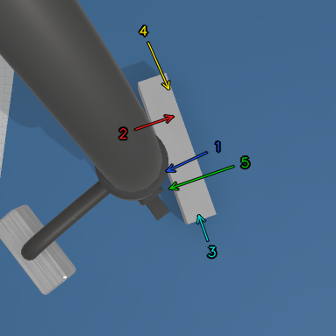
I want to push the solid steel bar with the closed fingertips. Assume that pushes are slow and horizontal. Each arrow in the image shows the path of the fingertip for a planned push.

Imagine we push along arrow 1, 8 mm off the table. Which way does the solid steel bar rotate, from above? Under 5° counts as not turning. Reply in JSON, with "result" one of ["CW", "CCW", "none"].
{"result": "CW"}
